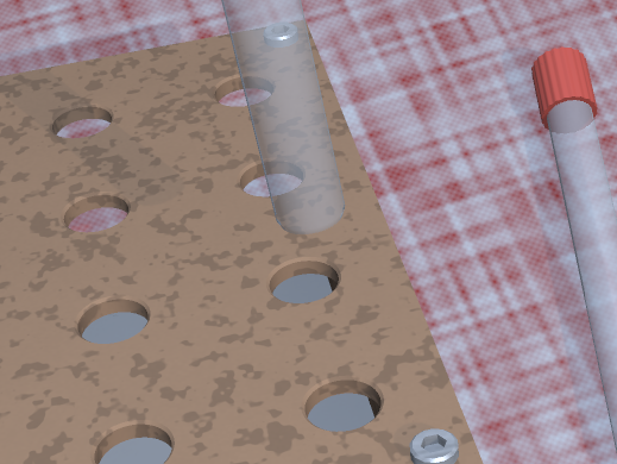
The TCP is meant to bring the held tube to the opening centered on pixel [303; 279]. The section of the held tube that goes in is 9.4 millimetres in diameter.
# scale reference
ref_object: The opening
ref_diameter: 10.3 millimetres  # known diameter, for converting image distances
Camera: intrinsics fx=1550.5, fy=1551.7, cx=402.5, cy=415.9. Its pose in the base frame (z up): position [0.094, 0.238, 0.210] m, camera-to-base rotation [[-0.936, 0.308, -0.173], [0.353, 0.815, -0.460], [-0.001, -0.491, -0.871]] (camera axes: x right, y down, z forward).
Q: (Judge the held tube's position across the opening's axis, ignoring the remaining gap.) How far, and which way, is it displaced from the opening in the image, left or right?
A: 2 mm right
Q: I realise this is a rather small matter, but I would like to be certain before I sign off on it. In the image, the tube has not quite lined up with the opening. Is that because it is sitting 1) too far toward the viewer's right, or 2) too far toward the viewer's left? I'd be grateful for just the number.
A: 1
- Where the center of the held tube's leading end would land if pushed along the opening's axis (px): [328, 330]
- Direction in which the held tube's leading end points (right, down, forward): [0.16, 0.78, 0.60]
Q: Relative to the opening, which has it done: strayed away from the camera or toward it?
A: toward
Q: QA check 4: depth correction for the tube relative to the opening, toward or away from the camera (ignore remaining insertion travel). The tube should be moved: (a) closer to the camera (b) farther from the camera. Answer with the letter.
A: b
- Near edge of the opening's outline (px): [306, 300]
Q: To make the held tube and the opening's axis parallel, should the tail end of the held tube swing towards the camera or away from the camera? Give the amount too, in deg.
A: 6° towards
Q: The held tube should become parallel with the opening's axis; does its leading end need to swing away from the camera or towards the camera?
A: Away
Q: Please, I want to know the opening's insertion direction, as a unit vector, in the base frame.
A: [0.04, 0.31, -0.95]
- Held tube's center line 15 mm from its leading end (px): [288, 116]
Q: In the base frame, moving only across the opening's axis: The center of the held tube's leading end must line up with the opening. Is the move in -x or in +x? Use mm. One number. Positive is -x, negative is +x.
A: 0
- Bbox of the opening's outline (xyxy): [269, 258, 338, 301]
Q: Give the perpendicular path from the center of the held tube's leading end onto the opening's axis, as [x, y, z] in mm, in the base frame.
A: [-0.3, -12.1, -4.0]
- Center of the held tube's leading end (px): [311, 217]
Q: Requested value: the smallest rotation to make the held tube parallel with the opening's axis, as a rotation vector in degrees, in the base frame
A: [-6, -3, -1]
